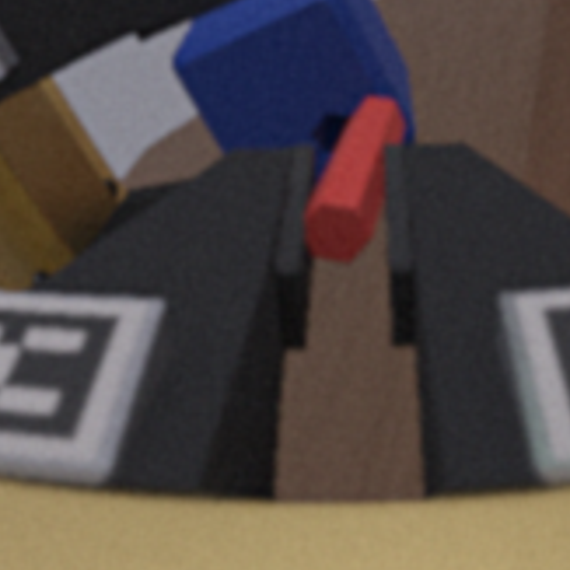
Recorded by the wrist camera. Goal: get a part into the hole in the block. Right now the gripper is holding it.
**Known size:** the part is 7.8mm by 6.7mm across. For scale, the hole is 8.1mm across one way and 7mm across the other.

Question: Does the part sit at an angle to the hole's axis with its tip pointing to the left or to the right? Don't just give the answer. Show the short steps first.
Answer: Tip at (379, 120)
30 mm back along its center line: (350, 193)
If it were straight, that would be at (383, 230)
The difference has a component of 33.2 px to the left
At about 8.64 px/mm, that's 33.2 / 8.64 = 3.8 mm
Its rear end leans asin(3.8 / 30) = 7° that way, so its tip points to the right
=> Right
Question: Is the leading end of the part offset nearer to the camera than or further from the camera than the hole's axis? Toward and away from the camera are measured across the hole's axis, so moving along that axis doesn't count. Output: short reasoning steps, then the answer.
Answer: Tip at (379, 120), hole at (337, 135)
Gap along the axis ≈ 1.5 mm
Pushed straight in, it lands at (378, 116)
Its miss has a component of 20.2 px nearer to the camera
Scale that way ≈ 5.96 px/mm
Offset = 20.2 / 5.96 = 3.4 mm
=> Nearer
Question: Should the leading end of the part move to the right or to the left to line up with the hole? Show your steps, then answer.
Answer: Tip at (379, 120), hole at (337, 135)
Gap along the axis ≈ 1.5 mm
Pushed straight in, it lands at (378, 116)
Its miss has a component of 41.1 px to the right
Scale that way ≈ 6.65 px/mm
Offset = 41.1 / 6.65 = 6.2 mm
=> Left
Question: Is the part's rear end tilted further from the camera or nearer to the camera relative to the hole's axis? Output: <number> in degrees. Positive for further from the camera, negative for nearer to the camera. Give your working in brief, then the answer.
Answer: Tip at (379, 120)
30 mm back along its center line: (350, 193)
If it were straight, that would be at (383, 230)
The difference has a component of 33.1 px nearer to the camera
At about 7.29 px/mm, that's 33.1 / 7.29 = 4.5 mm
Its rear end leans asin(4.5 / 30) = 9° that way, so its tip points further from the camera
=> -9
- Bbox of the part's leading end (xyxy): [354, 97, 403, 143]
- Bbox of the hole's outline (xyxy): [312, 114, 362, 156]
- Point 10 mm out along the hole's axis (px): (335, 167)
